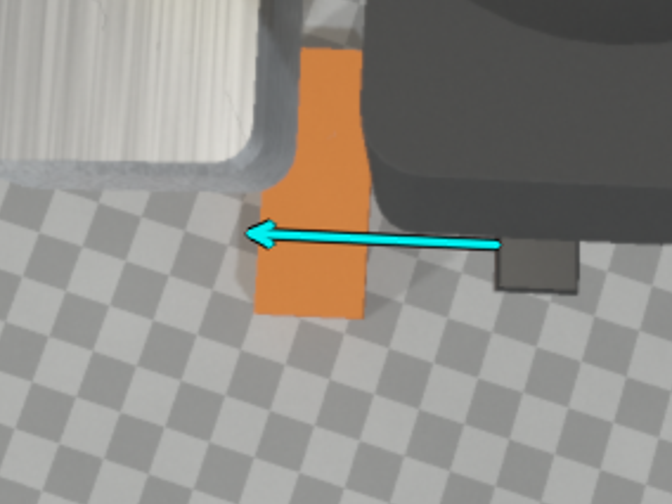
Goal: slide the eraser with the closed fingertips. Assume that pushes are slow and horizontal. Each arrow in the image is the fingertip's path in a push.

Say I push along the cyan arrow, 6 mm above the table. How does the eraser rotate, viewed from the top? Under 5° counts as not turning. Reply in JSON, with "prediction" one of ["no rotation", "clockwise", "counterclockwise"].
{"prediction": "clockwise"}
